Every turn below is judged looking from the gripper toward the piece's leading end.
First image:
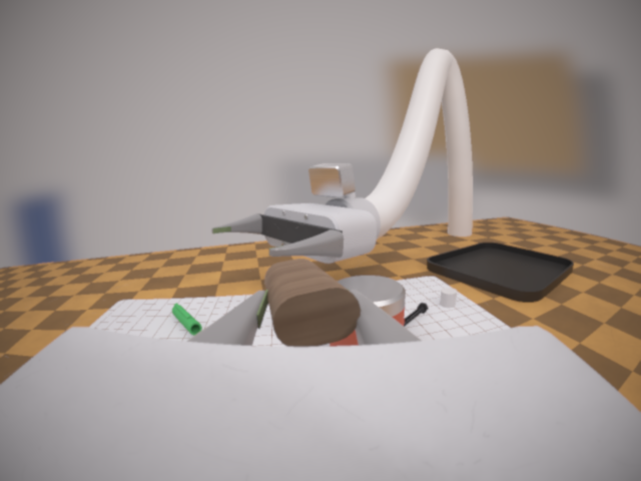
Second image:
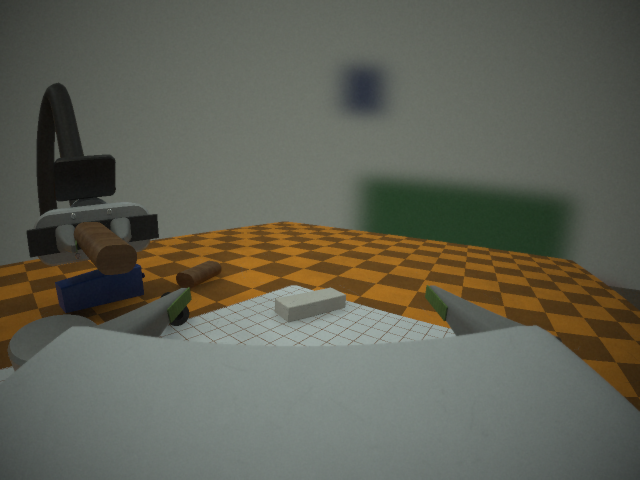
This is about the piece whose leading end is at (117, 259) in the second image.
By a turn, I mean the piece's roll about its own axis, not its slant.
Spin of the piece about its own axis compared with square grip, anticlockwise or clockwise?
anticlockwise
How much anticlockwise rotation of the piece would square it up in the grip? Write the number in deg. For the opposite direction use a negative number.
-9
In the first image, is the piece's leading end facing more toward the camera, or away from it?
away
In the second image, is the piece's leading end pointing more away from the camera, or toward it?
toward
